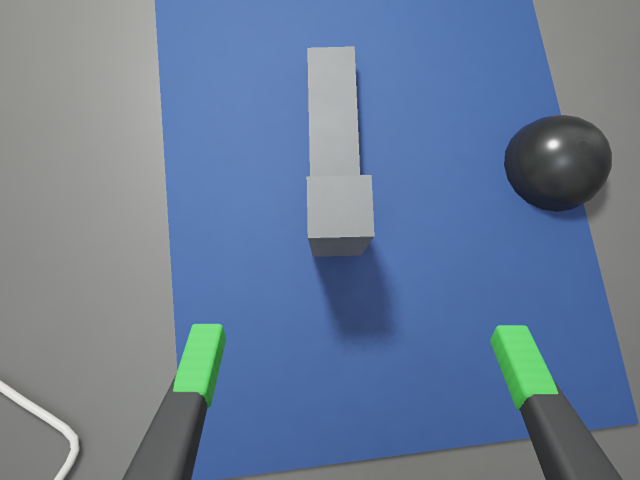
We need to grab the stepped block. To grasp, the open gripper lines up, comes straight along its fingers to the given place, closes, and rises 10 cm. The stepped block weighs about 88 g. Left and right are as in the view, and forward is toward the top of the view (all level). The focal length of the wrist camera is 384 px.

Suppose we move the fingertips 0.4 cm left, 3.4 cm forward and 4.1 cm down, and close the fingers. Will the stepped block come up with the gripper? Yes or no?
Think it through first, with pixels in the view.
Open fingertips: [244, 243] and [434, 243]
Their height above the table: 6.9 cm
Way in: clear.
Between the pads: nothing. They close 0.5 cm short of it.
Answer: No

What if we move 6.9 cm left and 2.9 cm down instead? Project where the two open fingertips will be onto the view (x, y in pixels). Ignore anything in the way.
[63, 326] and [275, 327]

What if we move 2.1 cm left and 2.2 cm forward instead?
[161, 258] and [419, 259]
